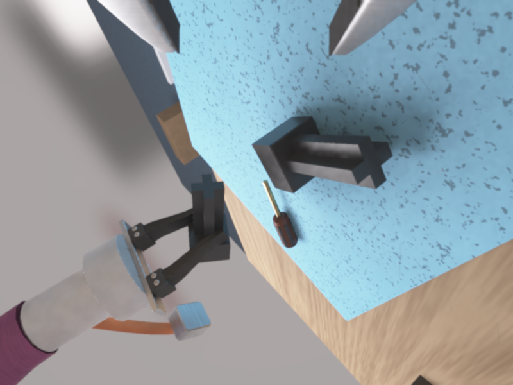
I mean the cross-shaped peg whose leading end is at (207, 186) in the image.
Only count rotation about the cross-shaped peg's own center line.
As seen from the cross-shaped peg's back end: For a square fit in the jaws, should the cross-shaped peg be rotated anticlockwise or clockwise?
Clockwise
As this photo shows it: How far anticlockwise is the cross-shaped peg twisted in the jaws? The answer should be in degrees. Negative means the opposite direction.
-20
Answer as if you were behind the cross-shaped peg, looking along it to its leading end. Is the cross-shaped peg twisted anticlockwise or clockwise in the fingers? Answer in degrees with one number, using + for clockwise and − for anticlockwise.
-20
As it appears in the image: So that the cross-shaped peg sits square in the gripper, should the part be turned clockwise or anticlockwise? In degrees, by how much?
Anticlockwise, 20°
